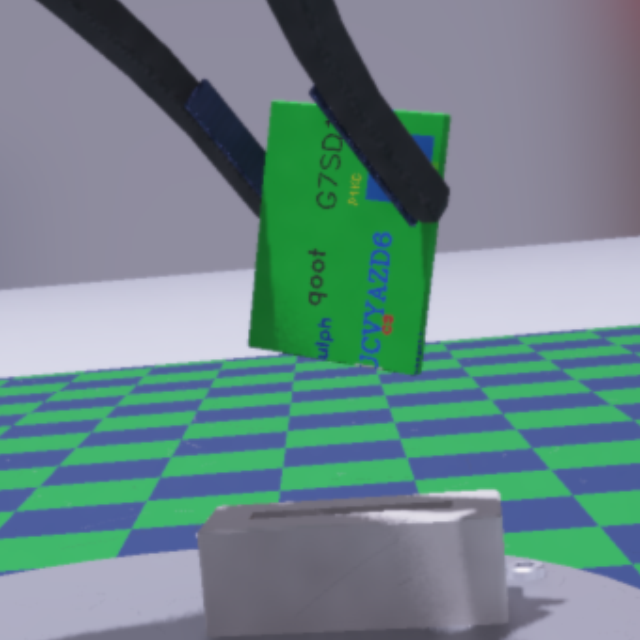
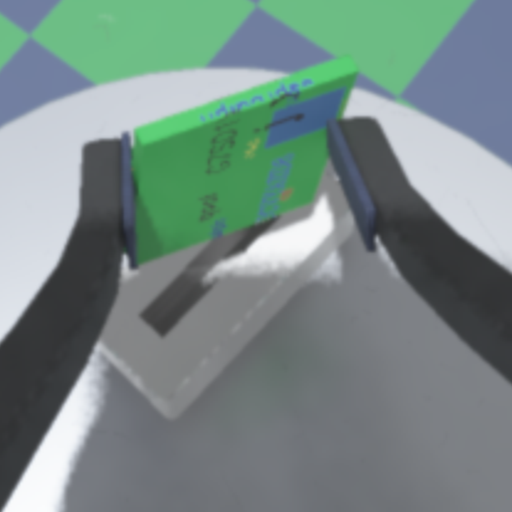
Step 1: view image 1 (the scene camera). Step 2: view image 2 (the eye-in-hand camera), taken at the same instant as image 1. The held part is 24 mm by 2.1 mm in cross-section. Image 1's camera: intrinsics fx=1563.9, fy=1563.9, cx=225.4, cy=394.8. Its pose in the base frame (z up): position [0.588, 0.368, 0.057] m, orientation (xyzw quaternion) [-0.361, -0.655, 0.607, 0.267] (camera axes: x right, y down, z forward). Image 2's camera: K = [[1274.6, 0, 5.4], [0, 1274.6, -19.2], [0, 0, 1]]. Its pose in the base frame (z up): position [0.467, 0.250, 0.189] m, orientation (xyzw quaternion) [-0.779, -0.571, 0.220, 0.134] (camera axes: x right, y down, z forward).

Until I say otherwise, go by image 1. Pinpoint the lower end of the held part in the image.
(332, 360)

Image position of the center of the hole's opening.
(350, 509)

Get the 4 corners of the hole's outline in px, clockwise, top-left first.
(253, 512), (452, 500), (452, 507), (248, 519)

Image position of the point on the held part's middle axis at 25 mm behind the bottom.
(352, 163)

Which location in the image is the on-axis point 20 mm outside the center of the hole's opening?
(338, 357)

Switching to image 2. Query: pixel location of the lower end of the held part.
(219, 228)

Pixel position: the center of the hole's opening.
(217, 257)

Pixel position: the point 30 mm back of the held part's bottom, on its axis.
(246, 107)

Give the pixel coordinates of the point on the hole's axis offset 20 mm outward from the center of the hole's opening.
(210, 212)

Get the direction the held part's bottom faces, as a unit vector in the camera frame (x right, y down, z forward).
[0.05, 0.57, 0.82]

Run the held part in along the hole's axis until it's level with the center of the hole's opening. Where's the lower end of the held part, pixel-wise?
(225, 271)

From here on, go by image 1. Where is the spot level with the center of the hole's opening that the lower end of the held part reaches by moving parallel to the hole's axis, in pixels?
(344, 513)

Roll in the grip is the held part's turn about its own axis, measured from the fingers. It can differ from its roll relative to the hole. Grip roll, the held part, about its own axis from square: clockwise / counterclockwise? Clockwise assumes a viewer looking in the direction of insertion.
counterclockwise

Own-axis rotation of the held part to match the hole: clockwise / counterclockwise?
counterclockwise

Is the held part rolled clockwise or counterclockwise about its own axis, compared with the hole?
clockwise

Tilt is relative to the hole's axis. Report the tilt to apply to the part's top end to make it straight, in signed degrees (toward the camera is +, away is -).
-1.6°

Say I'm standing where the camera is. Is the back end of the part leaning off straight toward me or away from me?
Toward

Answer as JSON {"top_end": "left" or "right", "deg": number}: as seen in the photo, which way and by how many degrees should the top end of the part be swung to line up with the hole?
{"top_end": "left", "deg": 10.6}

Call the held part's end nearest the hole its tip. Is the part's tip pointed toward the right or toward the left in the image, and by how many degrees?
Toward the left, 10.6°

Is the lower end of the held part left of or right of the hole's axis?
left
